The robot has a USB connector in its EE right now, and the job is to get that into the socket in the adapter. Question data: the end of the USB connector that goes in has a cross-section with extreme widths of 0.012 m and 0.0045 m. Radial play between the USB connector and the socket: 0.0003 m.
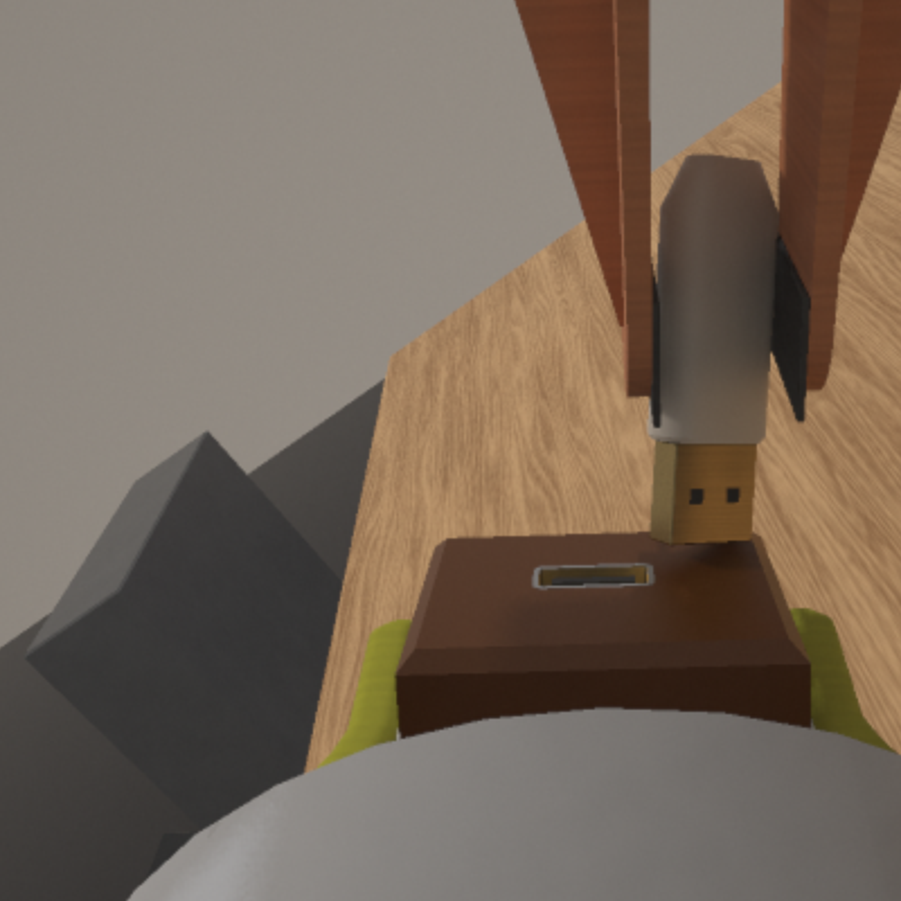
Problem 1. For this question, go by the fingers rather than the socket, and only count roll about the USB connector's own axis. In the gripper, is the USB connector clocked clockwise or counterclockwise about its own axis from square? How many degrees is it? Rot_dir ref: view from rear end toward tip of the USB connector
Counterclockwise, 31°
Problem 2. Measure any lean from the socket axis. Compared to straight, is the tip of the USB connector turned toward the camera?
Yes
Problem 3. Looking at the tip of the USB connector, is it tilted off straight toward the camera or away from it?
Toward
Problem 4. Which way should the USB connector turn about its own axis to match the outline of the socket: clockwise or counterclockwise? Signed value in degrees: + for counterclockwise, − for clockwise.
-30
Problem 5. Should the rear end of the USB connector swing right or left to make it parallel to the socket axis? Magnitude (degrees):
Left, 5°
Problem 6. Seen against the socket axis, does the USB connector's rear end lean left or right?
Right
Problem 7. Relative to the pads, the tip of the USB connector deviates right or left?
Left
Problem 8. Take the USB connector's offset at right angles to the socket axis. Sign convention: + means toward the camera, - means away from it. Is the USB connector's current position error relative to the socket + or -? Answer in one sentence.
The error is -.
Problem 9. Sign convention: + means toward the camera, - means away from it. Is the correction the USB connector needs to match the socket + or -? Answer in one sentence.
The correction is +.
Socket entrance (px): (593, 576)
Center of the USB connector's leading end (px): (700, 540)
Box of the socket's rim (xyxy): [537, 565, 649, 586]
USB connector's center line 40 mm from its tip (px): (720, 203)
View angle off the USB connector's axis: 80°
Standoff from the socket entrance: 1 mm
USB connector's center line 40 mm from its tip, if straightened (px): (696, 203)
